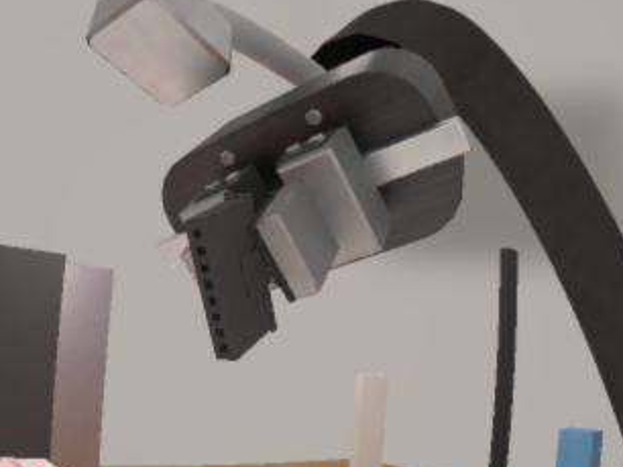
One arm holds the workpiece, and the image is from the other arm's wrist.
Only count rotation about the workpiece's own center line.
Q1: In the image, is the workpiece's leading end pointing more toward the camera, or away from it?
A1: toward
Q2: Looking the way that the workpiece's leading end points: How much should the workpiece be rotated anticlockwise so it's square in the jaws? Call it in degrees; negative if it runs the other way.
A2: -15
